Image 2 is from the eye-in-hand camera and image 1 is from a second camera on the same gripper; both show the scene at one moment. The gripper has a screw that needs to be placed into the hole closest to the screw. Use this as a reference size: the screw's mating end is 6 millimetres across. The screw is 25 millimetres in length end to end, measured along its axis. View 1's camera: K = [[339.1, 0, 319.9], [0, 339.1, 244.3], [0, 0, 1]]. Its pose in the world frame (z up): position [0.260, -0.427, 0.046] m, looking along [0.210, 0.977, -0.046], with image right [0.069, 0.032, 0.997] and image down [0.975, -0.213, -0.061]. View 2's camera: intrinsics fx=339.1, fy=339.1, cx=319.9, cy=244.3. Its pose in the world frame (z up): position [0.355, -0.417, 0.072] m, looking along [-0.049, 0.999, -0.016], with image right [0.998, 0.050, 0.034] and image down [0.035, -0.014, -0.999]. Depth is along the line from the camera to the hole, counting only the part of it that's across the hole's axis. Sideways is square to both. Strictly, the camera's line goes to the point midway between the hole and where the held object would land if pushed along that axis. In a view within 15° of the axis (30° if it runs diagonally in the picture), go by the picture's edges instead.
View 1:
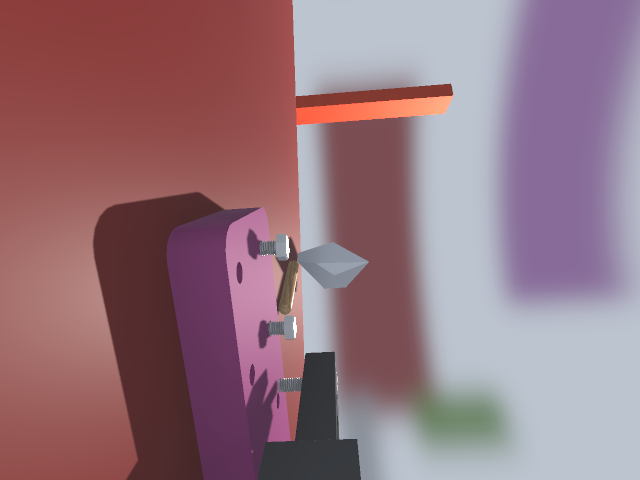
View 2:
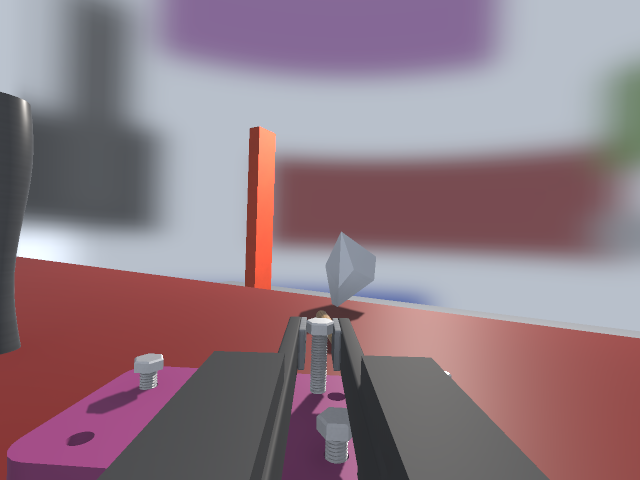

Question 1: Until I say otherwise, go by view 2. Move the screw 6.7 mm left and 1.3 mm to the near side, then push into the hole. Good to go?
Not yet. That move goes the wrong way. Shift the screw 6.7 mm right and 1.3 mm to the near side. Then push it straight in.
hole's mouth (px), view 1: (278,400)
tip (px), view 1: (279,385)
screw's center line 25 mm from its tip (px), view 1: (336,382)
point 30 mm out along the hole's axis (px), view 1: (346,398)
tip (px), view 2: (317,390)
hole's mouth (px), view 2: (336,396)
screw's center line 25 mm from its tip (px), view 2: (320,321)
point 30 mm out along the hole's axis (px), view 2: (339,312)
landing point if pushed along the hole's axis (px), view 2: (317,393)
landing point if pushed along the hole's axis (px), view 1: (277,385)
